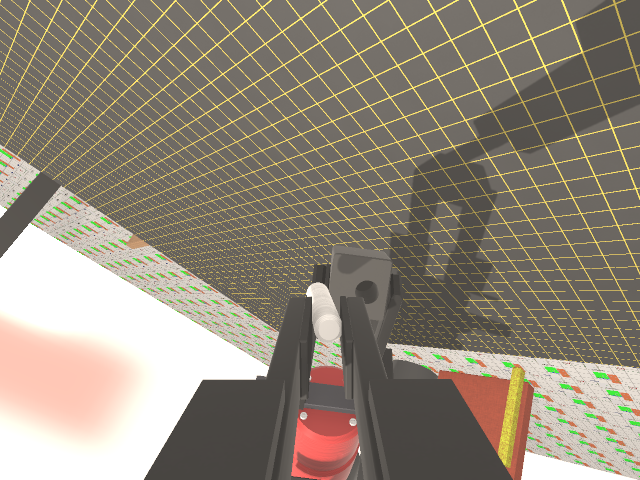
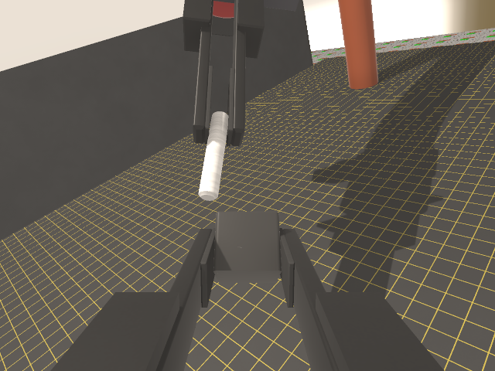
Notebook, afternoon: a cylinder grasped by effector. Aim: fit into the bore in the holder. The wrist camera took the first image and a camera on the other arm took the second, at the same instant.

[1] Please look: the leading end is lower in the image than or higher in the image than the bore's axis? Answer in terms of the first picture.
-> higher

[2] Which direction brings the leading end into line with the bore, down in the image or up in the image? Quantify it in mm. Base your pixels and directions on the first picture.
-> down, 3 mm

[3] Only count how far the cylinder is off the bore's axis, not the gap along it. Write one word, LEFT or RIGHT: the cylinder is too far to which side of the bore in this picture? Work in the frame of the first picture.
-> LEFT

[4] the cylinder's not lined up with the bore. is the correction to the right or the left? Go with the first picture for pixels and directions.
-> to the right

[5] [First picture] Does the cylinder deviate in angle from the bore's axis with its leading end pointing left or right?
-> left

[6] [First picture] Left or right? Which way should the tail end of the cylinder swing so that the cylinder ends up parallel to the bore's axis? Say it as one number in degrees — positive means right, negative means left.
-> -5
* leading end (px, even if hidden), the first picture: (317,292)
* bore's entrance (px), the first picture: (367,292)
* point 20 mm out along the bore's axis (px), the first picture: (371,303)
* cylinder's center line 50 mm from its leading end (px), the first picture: (328,327)
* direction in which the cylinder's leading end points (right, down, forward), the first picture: [-0.08, -0.12, 0.99]
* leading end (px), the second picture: (207,197)
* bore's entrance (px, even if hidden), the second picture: (255,220)
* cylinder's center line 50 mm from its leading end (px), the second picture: (220,119)
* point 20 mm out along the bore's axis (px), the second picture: (255,184)
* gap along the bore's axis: 12 mm
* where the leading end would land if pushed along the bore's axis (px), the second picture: (206,220)
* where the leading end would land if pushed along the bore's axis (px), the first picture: (317,286)

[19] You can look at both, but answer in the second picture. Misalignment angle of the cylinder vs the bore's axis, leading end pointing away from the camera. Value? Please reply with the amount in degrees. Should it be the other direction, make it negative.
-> -1

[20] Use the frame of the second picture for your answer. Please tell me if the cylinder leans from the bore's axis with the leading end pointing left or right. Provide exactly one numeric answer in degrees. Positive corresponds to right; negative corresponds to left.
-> -5

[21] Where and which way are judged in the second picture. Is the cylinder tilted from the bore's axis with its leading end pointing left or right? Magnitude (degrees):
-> left, 5°
